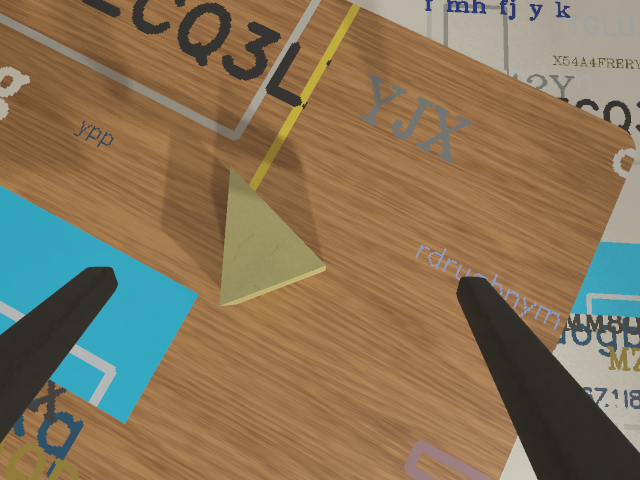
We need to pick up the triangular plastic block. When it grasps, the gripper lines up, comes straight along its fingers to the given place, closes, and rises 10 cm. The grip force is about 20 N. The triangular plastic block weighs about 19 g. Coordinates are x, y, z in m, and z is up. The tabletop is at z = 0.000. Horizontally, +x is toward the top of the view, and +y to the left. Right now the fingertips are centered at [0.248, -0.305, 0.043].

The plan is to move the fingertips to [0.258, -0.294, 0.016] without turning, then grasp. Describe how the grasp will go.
It's held firmly, and lifts cleanly.

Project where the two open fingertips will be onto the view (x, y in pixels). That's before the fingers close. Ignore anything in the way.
[129, 252] and [398, 260]

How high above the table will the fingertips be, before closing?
0.016 m
